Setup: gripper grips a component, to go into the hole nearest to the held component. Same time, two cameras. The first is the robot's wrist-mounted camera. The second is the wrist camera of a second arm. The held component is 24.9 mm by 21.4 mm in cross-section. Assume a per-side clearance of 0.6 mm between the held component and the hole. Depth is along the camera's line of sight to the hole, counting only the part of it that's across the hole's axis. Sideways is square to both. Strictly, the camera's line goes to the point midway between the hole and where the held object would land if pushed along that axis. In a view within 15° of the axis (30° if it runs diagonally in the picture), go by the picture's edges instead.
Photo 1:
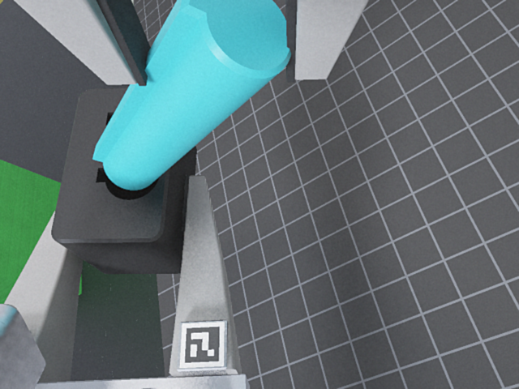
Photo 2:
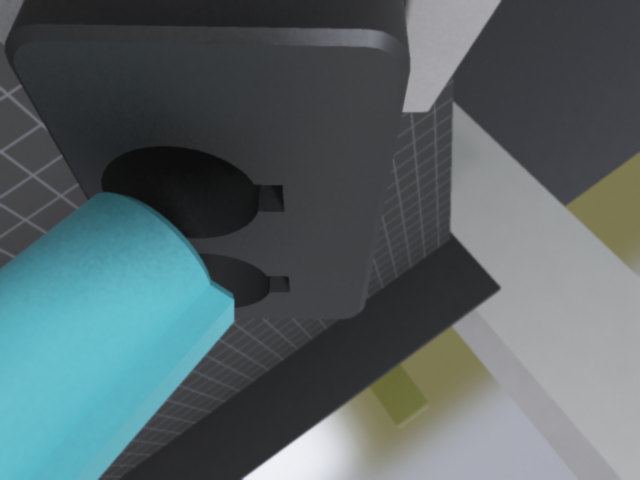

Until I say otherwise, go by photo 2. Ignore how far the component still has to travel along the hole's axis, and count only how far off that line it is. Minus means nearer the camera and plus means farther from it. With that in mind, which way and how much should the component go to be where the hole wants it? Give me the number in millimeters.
-0.8 mm

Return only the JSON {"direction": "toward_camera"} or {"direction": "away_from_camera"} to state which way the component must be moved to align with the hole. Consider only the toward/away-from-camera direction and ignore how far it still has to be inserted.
{"direction": "toward_camera"}

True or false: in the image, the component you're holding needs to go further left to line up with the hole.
False

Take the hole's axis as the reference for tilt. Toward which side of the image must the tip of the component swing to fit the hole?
Left

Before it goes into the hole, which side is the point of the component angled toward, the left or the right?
It's angled toward the right.

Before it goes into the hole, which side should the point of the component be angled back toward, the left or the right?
It should be angled back toward the left.

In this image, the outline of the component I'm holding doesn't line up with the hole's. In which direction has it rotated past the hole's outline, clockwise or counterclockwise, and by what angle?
Clockwise, 5°.

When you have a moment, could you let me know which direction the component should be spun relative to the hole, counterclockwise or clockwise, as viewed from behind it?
Counterclockwise
